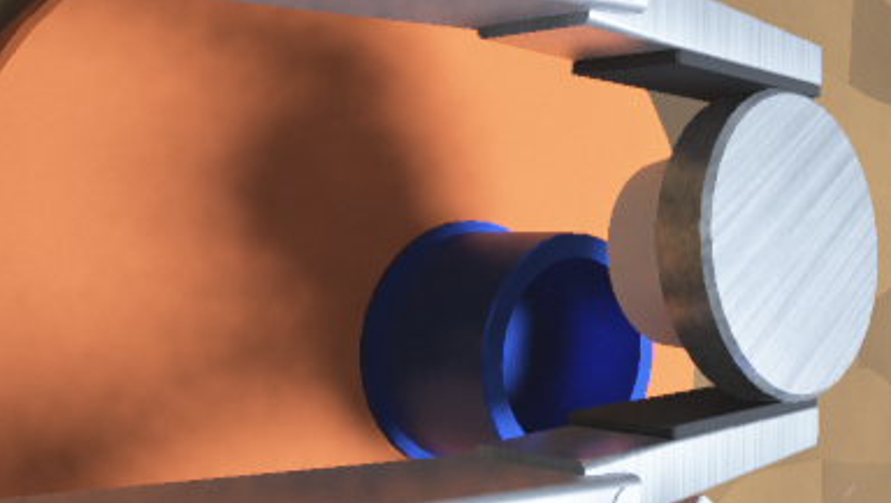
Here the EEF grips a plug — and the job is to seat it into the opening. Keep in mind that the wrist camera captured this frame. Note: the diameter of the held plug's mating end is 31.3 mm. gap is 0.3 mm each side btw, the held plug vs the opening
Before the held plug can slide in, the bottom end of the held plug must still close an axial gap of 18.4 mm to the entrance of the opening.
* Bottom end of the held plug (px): [671, 253]
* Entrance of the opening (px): [577, 354]
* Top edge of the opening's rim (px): [583, 256]
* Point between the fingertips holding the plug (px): [768, 245]
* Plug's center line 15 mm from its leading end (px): [751, 247]
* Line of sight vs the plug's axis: 50°
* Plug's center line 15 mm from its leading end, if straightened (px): [753, 254]
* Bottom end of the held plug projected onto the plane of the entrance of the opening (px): [581, 251]

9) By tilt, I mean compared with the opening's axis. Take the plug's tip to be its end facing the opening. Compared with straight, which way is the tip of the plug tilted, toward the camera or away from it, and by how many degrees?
Away from the camera, 2°

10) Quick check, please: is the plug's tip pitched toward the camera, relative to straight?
No

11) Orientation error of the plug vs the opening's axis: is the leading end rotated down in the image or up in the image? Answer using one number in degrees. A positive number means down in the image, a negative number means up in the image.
4

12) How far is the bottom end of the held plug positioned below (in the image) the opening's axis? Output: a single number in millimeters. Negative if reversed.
-17

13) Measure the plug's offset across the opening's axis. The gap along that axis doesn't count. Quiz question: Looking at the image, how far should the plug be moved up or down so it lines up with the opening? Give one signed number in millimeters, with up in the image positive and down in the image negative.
-17 mm
